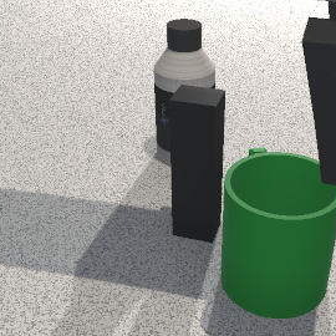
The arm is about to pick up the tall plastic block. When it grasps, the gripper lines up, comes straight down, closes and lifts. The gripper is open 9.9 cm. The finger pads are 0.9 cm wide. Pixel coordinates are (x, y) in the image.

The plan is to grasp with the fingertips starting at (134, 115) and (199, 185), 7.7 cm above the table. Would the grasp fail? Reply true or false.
true
